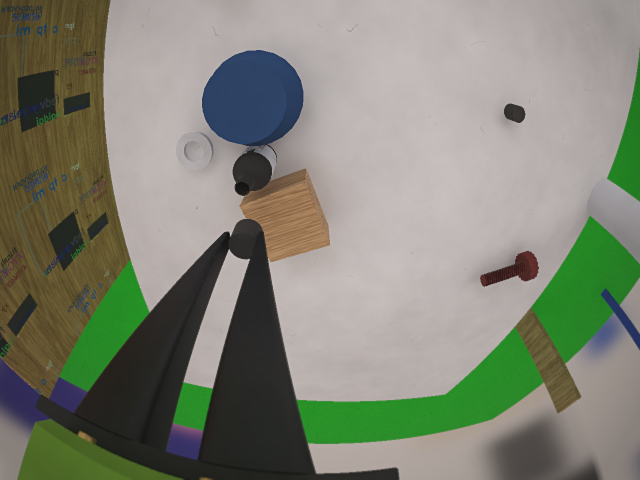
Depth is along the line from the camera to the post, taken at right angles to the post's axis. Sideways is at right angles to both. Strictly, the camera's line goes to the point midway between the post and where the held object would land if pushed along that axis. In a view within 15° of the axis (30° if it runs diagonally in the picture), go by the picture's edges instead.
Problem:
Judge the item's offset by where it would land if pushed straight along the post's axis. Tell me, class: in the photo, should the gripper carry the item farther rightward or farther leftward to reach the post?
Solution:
It should carry it farther leftward.

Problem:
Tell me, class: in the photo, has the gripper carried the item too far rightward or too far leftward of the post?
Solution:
It has carried it too far rightward.

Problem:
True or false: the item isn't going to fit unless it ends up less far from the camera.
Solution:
True

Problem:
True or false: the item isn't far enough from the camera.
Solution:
False
